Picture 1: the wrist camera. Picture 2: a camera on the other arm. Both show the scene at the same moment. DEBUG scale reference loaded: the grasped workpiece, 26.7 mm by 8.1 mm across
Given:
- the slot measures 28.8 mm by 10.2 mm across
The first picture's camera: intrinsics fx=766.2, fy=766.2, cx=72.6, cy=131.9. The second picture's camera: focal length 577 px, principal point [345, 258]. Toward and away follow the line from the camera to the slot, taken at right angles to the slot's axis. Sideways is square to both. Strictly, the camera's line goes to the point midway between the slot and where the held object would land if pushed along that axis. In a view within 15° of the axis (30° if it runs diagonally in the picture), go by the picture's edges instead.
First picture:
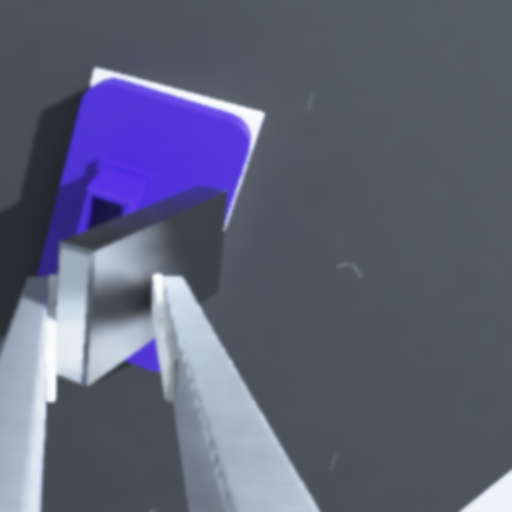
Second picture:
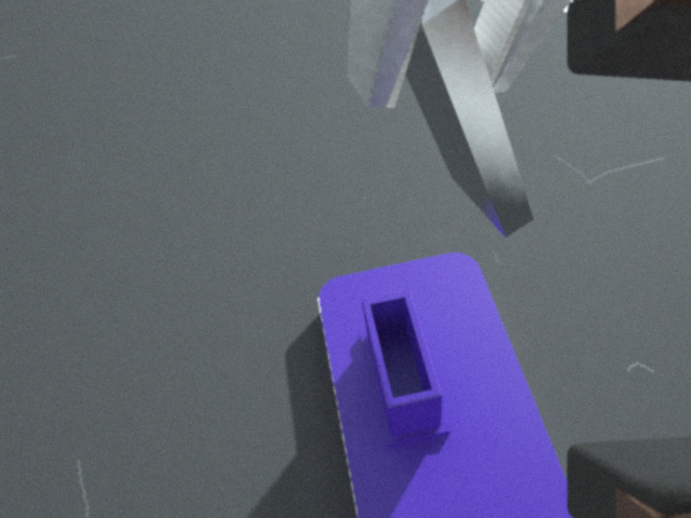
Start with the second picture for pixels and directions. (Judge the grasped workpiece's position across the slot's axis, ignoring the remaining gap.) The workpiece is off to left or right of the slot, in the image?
Right
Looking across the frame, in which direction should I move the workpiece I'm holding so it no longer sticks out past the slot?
To the left.
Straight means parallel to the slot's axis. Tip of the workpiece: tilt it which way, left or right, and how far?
18° to the left
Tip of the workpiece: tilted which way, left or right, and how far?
18° to the right
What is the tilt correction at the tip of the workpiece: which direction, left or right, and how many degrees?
Left, 18°
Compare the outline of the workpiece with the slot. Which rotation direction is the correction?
Clockwise
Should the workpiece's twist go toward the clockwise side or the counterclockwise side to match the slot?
clockwise
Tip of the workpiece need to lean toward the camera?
Yes
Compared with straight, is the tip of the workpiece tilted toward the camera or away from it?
The tip is tilted 4° away from the camera.
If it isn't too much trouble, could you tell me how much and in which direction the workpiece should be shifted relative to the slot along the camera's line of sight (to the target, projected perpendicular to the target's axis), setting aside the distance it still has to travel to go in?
32 mm toward the camera
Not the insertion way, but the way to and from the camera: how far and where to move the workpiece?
32 mm closer to the camera
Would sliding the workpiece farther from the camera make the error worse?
Yes
